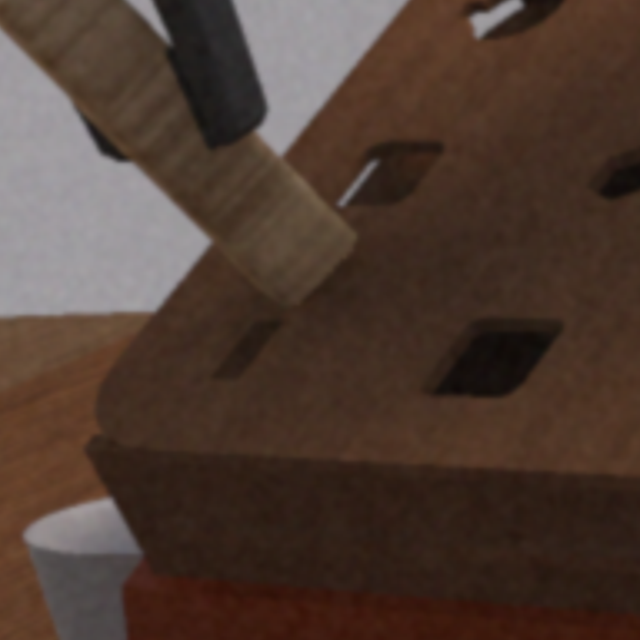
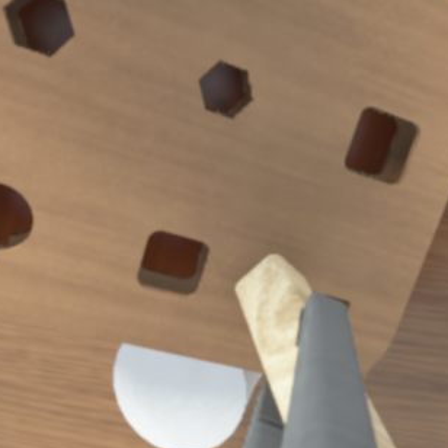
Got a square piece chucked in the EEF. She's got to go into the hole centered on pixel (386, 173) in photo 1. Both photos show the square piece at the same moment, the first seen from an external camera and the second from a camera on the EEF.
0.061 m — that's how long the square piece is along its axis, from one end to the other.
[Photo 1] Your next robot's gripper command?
Swing the square piece's tail end 15° right and 2° to the near side, pivoting on its tip. Roll it 28° counterclockwise, as seen from its tail end. Shift the square piece 14.5 mm right and 16.7 mm to the far side. Then slide it straight in.
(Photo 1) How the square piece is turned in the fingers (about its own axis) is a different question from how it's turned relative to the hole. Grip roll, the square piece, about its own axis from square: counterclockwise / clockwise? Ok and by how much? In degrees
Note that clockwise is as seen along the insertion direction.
25° clockwise
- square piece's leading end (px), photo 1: [310, 265]
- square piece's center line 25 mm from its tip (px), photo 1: [191, 144]
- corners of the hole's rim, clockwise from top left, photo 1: [371, 142], [452, 140], [401, 205], [320, 205]
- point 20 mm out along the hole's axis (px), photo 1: [328, 57]
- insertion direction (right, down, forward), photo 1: [0.47, 0.74, 0.48]
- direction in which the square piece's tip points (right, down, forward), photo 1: [0.69, 0.61, 0.38]
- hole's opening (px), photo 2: [173, 265]
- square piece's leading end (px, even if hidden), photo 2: [270, 284]
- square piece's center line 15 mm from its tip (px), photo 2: [287, 321]
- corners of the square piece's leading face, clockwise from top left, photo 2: [234, 286], [273, 252], [305, 281], [268, 314]
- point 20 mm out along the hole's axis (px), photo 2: [176, 294]
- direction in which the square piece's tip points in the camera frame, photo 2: [-0.32, -0.54, 0.78]
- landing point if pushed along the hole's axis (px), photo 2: [269, 281]
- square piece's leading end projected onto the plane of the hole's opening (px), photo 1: [316, 277]
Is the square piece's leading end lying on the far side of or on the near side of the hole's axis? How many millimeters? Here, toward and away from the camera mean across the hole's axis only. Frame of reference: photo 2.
10.2 mm to the far side
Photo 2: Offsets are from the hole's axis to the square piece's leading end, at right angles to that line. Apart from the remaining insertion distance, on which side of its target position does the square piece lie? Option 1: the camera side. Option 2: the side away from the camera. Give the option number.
2
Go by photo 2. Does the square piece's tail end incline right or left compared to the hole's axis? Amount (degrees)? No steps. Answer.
1° right
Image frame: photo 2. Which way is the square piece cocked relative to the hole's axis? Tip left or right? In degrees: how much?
1° left
